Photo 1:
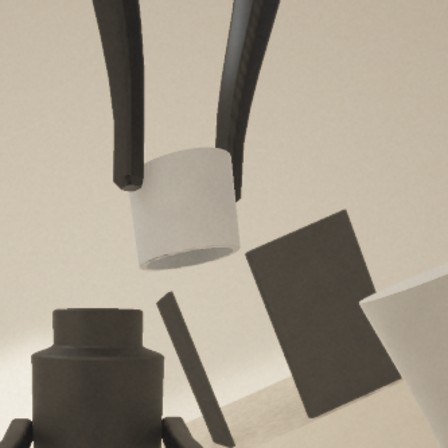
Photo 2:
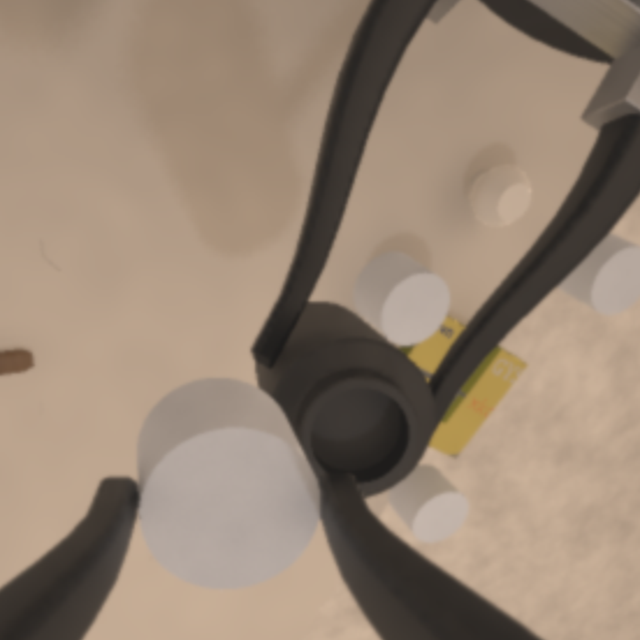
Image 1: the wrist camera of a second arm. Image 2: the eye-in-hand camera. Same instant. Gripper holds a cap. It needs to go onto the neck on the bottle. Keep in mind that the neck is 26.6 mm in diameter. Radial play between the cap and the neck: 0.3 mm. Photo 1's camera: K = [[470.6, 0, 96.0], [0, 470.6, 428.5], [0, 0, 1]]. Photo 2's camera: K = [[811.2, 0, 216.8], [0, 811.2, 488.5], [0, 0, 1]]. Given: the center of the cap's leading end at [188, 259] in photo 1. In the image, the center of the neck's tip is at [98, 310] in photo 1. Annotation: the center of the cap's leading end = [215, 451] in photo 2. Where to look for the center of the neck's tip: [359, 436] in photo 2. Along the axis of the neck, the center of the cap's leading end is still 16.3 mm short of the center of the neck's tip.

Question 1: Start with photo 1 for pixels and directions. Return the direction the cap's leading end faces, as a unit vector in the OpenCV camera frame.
[0.15, 0.98, 0.15]
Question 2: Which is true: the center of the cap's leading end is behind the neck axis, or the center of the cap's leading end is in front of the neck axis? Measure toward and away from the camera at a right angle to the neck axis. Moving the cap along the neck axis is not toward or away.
behind
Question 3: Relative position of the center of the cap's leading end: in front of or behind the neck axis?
behind
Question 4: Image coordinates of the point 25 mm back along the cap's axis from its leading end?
[178, 175]
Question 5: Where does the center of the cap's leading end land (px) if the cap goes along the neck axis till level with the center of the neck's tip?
[186, 312]
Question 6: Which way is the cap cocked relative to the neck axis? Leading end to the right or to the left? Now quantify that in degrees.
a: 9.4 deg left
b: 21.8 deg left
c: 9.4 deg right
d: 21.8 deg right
c
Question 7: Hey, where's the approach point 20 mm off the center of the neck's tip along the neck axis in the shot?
[98, 237]
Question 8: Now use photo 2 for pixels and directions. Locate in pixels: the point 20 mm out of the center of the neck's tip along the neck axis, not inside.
[376, 463]
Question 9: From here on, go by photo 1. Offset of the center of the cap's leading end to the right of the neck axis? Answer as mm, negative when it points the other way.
+27.0
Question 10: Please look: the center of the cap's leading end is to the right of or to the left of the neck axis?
right
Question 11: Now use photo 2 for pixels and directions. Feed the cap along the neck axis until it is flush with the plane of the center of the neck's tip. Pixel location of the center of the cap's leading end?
[215, 430]
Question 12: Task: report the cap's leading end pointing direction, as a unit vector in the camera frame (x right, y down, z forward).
[-0.11, -0.44, 0.89]
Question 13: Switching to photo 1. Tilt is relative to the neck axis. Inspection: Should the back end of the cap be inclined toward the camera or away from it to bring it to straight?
The back end should be inclined 2.2° toward the camera.
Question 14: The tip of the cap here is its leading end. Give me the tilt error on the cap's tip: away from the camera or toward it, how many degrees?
Toward the camera, 2.2°
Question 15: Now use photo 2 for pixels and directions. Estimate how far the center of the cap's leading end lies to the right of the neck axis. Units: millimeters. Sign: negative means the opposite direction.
-30.0
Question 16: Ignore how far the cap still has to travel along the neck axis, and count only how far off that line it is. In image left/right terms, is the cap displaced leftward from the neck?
Yes
